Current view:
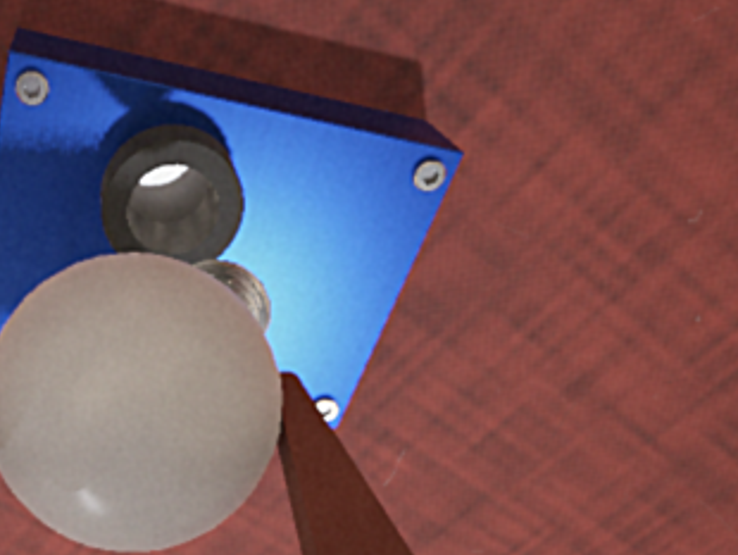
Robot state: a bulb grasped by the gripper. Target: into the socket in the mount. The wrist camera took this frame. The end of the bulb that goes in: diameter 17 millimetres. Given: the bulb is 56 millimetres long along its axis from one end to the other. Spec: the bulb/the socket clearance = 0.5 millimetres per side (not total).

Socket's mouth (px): (173, 211)
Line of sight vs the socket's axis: 22°
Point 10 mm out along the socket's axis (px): (177, 231)
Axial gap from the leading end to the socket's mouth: 38 mm
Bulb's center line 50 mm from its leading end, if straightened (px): (278, 515)
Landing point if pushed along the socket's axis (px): (196, 218)
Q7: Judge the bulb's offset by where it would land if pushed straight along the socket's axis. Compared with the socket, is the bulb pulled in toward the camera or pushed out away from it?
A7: Pushed out
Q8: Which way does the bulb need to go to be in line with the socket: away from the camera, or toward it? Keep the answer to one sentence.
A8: It needs to go toward the camera.
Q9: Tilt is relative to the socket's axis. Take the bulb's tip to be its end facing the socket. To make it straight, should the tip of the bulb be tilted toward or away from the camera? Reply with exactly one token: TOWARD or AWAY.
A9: TOWARD
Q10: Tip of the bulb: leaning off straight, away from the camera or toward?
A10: Away
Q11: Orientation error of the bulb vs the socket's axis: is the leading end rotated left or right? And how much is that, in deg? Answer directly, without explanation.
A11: Right, 21°
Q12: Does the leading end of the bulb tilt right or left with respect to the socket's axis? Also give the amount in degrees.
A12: Right, 21°
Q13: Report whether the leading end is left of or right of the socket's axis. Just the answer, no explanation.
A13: Right
